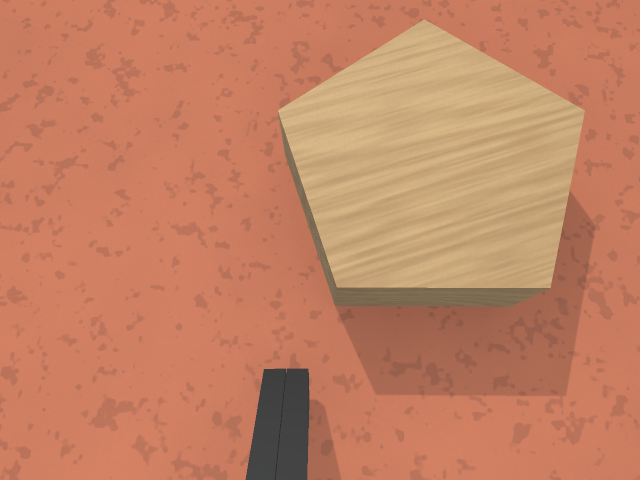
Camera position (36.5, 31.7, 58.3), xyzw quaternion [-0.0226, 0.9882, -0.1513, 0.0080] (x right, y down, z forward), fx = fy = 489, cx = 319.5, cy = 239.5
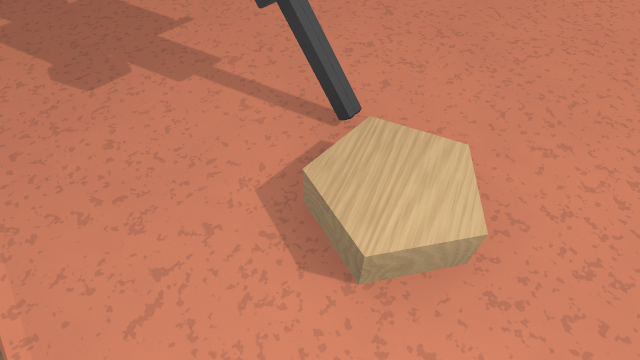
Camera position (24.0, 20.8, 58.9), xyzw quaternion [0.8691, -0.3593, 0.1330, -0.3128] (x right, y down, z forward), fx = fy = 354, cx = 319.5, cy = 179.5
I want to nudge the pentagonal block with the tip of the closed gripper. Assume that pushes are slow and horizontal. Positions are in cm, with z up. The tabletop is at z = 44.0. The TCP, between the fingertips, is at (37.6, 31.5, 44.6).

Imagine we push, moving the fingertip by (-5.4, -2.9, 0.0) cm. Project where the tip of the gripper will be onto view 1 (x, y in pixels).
(484, 283)

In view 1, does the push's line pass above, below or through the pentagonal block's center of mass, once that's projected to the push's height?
Below it

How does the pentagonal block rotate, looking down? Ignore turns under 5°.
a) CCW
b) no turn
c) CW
a

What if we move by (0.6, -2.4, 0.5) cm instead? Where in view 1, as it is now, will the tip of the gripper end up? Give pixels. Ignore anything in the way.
(269, 289)

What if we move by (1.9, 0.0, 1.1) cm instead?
(208, 376)

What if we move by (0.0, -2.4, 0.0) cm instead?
(293, 291)
